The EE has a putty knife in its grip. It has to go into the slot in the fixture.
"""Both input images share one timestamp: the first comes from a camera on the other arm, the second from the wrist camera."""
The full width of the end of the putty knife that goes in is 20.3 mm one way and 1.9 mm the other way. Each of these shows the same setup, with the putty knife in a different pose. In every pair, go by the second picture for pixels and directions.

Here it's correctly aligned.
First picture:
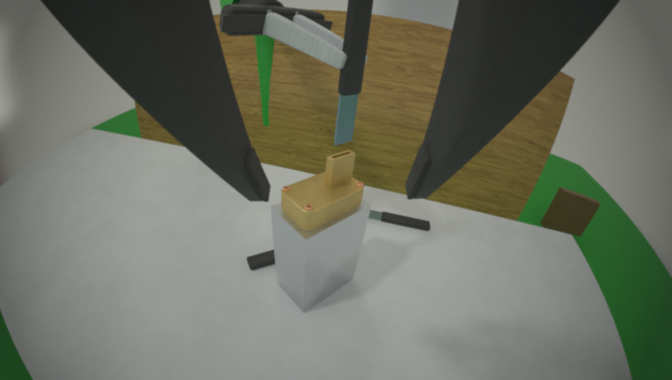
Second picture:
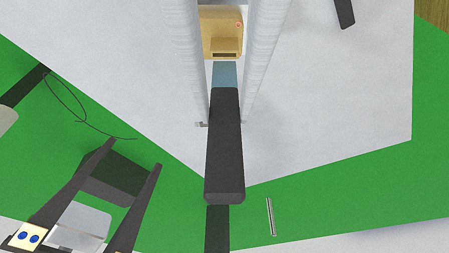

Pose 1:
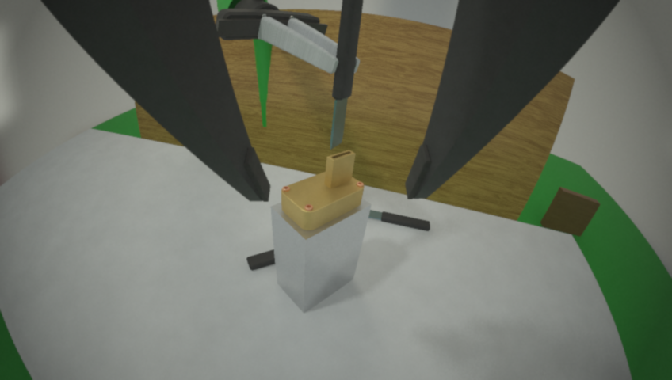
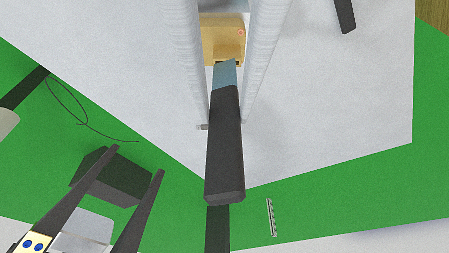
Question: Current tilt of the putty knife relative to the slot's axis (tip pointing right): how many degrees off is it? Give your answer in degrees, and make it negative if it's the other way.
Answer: 0
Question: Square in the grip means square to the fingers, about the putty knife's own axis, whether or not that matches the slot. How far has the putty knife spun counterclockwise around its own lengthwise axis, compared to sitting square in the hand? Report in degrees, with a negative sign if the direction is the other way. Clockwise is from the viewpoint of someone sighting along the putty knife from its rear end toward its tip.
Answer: 19
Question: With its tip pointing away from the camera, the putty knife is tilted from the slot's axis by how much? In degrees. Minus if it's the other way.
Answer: 0
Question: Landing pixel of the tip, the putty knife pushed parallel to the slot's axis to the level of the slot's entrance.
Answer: [224, 57]
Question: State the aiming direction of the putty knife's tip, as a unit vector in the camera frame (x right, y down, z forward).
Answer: [0.00, -0.73, 0.68]

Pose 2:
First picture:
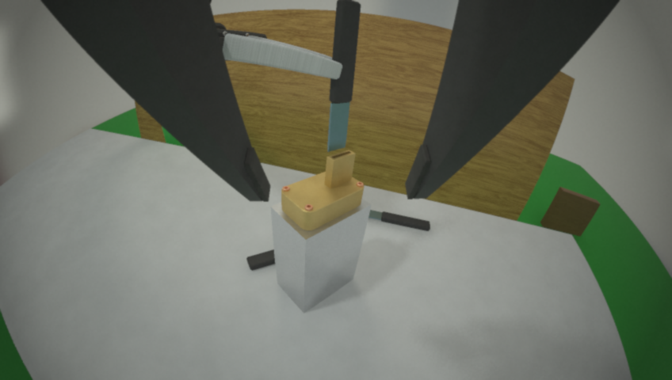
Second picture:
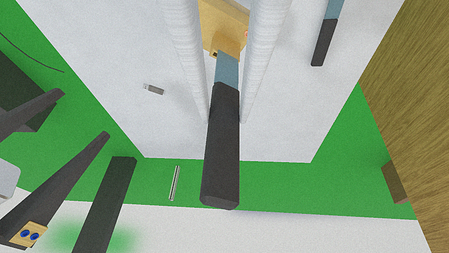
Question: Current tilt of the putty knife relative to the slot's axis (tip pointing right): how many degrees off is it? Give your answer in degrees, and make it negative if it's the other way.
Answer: -1
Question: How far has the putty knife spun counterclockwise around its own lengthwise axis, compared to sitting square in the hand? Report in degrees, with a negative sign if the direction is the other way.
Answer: -30
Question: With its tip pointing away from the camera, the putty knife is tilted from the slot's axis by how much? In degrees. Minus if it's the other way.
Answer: 2
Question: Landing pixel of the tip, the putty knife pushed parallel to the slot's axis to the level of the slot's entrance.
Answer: [228, 53]
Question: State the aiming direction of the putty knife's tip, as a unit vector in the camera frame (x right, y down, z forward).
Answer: [0.05, -0.79, 0.61]

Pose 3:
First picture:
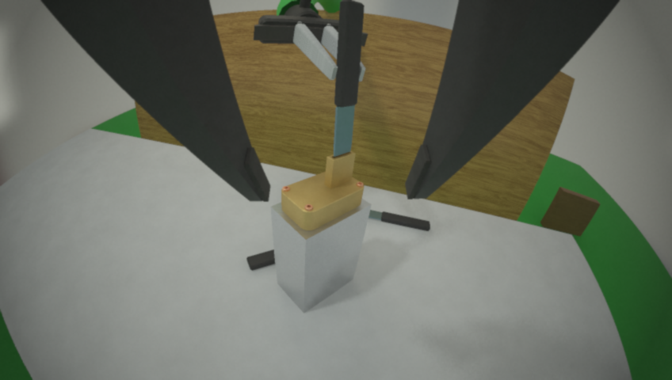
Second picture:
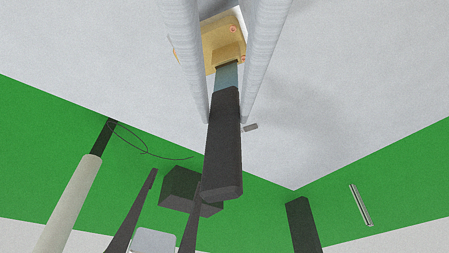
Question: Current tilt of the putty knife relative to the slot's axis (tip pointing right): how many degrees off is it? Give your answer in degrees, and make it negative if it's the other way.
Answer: 2
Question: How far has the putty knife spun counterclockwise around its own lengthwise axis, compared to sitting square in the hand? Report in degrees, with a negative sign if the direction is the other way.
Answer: 22
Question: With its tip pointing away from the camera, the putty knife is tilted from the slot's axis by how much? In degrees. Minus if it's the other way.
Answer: 4
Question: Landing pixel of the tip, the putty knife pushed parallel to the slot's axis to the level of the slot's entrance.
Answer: [226, 65]
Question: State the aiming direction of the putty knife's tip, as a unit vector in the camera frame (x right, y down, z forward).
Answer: [0.03, -0.68, 0.73]

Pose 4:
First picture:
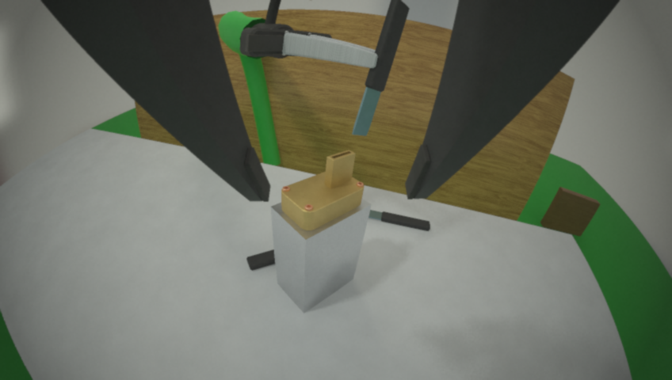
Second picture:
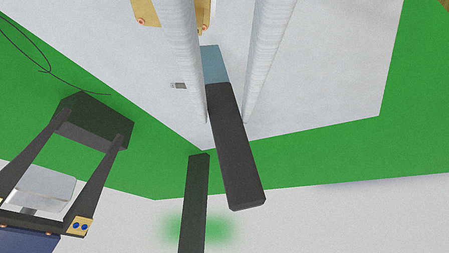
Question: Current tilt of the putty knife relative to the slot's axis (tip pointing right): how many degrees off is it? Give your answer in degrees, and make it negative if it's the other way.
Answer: -14
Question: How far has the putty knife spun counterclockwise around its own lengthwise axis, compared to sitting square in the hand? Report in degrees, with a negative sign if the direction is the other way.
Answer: -6
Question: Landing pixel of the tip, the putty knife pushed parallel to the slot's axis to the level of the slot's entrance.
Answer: [207, 33]
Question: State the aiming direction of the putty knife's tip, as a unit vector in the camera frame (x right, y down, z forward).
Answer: [-0.22, -0.85, 0.47]

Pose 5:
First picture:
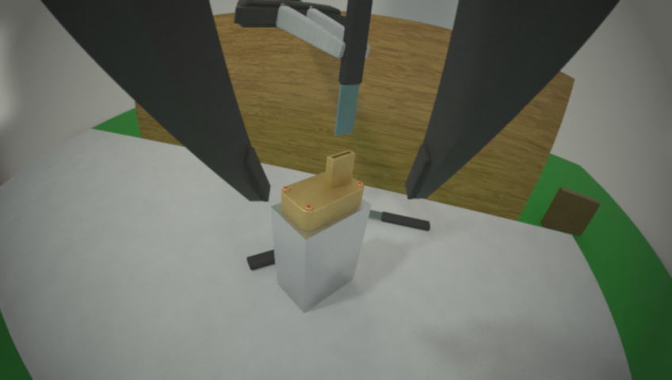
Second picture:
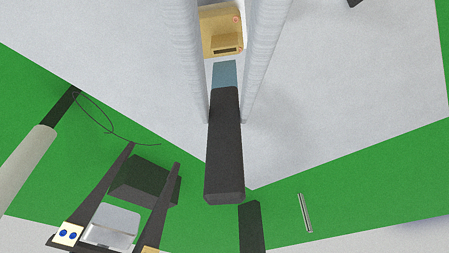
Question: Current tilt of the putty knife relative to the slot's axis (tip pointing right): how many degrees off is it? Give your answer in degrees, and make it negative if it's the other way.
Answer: 0
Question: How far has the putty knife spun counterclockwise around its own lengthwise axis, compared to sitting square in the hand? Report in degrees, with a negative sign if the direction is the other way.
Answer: 9
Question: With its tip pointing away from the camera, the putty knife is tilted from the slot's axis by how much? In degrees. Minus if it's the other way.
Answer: 0
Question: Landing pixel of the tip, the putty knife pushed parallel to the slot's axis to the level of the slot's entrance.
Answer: [224, 50]
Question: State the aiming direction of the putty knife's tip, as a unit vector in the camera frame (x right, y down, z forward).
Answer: [0.00, -0.73, 0.68]
